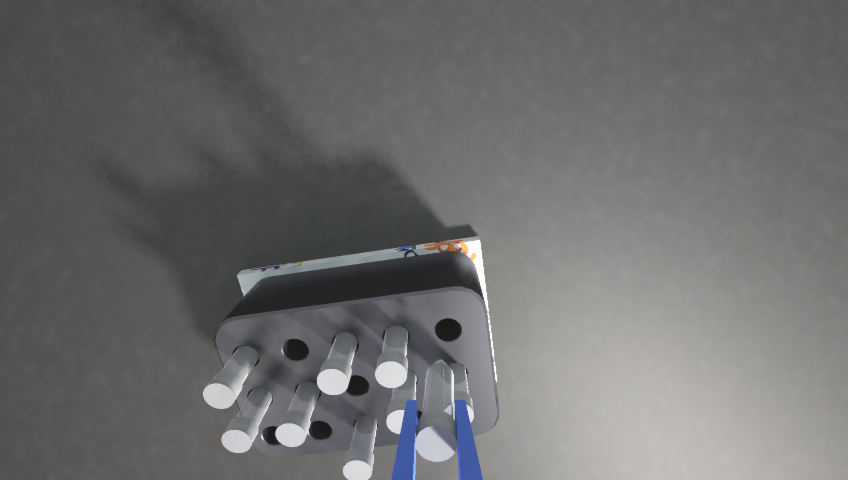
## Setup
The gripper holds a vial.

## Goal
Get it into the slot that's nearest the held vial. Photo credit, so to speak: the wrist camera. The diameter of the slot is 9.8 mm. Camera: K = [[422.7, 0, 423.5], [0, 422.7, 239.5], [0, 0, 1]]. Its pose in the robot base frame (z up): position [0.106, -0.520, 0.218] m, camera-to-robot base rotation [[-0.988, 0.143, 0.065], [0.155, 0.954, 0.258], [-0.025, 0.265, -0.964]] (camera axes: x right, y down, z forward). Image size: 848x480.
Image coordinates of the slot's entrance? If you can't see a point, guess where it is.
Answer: (447, 330)
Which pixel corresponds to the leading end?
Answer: (440, 362)
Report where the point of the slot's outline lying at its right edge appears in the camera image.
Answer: (461, 329)
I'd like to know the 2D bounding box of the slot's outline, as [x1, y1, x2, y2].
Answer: [434, 318, 461, 341]
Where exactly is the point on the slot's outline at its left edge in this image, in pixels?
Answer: (434, 331)
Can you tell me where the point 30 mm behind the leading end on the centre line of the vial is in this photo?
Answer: (437, 419)
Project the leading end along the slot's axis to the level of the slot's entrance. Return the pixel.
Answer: (439, 336)
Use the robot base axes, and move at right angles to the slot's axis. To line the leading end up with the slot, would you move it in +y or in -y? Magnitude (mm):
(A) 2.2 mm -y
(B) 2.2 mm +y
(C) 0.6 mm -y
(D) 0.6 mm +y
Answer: A
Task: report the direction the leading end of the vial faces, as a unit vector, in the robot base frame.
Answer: [-0.04, 0.03, -1.00]
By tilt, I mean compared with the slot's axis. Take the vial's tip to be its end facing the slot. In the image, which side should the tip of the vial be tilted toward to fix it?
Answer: Left
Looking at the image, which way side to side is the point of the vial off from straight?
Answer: Right
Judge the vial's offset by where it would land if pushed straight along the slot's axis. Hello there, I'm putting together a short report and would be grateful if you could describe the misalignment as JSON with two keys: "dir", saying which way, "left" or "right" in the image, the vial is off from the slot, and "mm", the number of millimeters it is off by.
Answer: {"dir": "left", "mm": 3.3}
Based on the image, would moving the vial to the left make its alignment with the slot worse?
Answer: Yes
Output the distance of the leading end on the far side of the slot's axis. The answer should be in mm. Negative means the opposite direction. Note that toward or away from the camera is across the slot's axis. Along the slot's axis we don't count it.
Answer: 2.5
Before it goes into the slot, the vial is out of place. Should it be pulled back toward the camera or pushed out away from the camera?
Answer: Pulled back
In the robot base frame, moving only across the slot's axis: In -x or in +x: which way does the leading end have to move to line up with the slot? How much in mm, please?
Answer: -x, 3.5 mm
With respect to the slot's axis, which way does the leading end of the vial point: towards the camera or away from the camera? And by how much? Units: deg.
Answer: away, 6°
